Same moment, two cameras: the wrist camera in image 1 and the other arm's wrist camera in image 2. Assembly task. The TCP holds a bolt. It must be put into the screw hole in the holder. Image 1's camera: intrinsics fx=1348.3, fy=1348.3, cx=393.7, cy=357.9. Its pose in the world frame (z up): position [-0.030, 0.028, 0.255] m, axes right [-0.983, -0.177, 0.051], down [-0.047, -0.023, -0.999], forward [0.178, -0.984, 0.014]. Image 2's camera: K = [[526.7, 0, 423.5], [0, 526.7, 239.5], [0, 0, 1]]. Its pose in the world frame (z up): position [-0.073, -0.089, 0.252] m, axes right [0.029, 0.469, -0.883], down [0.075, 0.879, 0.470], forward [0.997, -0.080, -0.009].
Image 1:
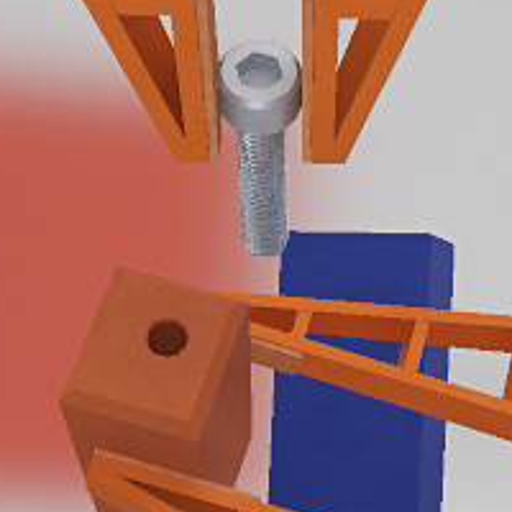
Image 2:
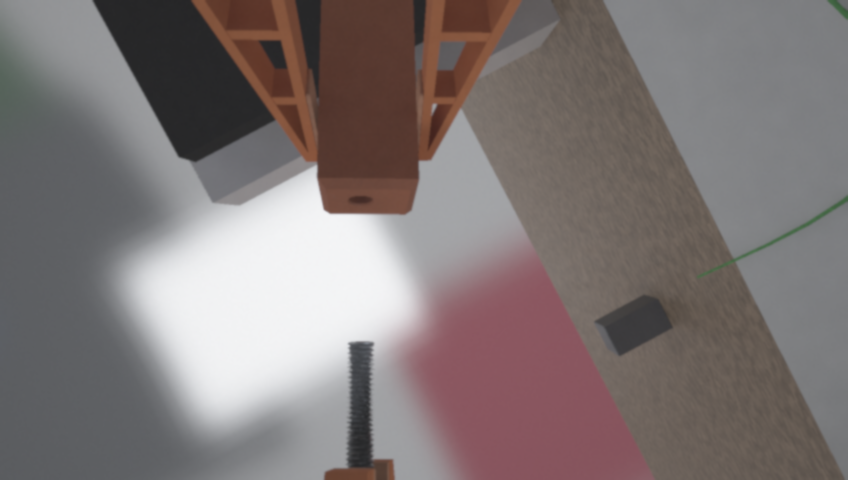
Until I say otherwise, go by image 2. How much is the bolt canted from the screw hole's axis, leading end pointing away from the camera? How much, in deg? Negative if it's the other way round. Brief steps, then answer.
If it were straight, the bolt would be seen about 83° from end-on
It's seen about 85° from end-on
Its rear end leans 85 - 83 = 2° away from the camera, so its leading end points toward the camera
Answer: -2
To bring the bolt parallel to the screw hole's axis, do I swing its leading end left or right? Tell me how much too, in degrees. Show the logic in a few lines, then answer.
Leading end at [360, 342]
10 mm back along its center line: [360, 415]
If it were straight, that would be at [360, 415]
The difference has a component of 0.6 px left
At about 7.31 px/mm, that's 0.6 / 7.31 = 0.1 mm
Its rear end leans asin(0.1 / 10) = 1° that way, so its leading end points right
Answer: left, 1°
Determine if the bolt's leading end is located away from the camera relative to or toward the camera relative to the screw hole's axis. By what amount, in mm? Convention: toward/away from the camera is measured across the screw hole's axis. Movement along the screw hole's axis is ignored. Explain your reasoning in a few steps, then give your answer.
Image 2: leading end at [360, 342], screw hole at [360, 200]
Image 1: leading end at [265, 240], screw hole at [167, 337]
Let g be the gap along the axis, d the offset away from image 2's camera, and s the offset to the right in image 2
s ≈ 0.0 mm
In image 2 it looks 20.2 mm out along the axis: 0.93 g + 0.37 d = 20.2
In image 1 it looks 9.6 mm across the axis (right is positive): -0.89 d - 0.46 s = 9.6
Solving: g = 26.0 mm, d = -10.8 mm
Answer: toward, 10.8 mm
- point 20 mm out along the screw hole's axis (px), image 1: [152, 241]
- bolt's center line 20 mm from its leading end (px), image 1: [260, 100]
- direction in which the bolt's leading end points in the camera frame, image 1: [-0.07, 0.44, 0.90]
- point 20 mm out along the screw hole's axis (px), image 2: [361, 313]
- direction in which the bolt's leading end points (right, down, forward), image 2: [-0.03, -0.96, 0.28]
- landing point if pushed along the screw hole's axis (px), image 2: [360, 175]
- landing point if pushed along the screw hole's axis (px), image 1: [265, 366]
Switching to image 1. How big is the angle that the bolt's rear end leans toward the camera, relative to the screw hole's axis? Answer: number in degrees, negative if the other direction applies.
-1
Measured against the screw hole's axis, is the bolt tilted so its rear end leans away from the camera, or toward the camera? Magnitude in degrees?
away, 1°
